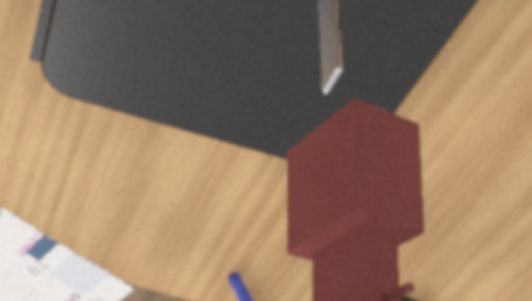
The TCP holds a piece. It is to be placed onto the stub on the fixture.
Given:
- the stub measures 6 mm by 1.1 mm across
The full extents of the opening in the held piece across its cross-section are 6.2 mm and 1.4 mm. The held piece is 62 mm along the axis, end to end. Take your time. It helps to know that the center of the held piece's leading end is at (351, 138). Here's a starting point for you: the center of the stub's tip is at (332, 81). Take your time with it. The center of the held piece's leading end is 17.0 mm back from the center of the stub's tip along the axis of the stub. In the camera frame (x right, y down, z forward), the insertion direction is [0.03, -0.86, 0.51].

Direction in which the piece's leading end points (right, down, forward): [0.03, -0.95, 0.30]

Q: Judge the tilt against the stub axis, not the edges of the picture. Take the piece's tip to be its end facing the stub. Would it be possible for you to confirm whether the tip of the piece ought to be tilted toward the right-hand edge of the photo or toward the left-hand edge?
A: It ought to be tilted toward the left-hand edge.

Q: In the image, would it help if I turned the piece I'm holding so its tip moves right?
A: No

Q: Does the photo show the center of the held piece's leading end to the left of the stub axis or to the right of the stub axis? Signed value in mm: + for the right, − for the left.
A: +2.4

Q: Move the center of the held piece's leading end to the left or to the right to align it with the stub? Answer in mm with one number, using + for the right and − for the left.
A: -2.4

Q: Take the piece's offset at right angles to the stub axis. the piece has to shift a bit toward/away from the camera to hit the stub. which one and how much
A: away, 3.5 mm

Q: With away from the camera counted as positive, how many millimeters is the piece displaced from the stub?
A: -3.5 mm

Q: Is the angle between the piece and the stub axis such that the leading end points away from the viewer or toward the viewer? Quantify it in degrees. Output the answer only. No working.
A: 13° toward

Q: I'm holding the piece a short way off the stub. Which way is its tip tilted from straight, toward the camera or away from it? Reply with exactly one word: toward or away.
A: toward
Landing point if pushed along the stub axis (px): (345, 63)
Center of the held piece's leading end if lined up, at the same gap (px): (337, 155)

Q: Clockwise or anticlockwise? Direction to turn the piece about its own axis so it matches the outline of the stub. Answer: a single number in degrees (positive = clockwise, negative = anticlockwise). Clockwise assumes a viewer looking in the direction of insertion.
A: -10

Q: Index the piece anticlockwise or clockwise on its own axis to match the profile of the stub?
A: Anticlockwise
